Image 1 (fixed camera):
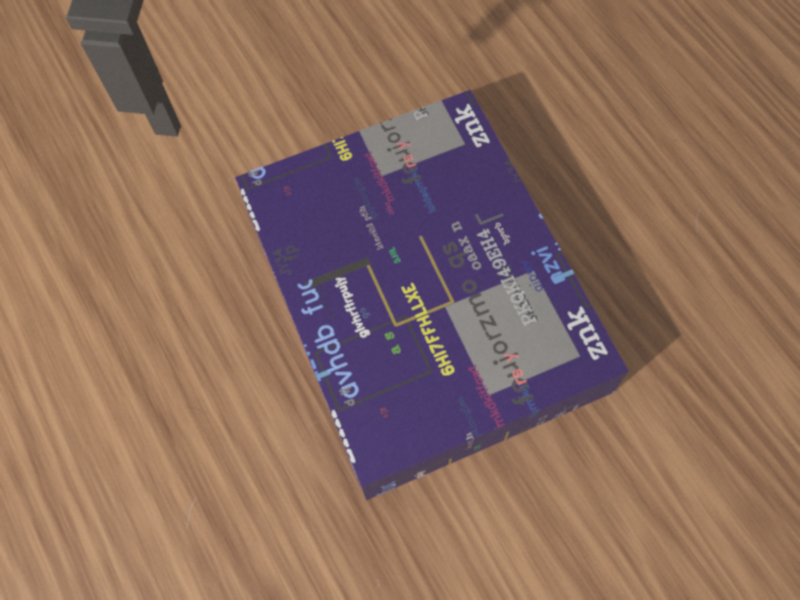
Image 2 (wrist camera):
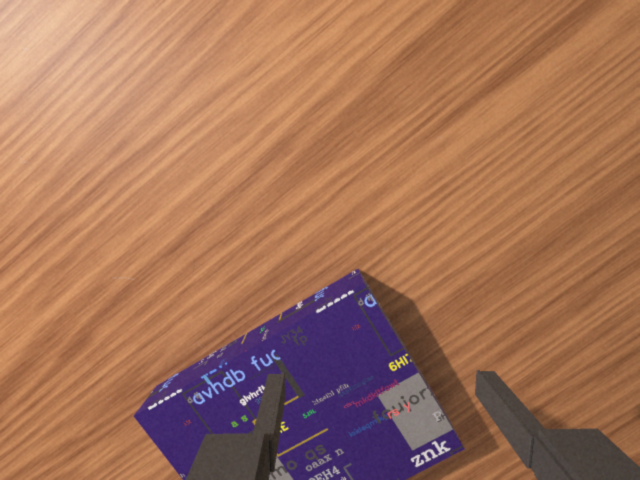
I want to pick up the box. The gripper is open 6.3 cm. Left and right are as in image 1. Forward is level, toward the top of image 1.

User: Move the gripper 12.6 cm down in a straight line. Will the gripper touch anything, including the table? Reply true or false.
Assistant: false
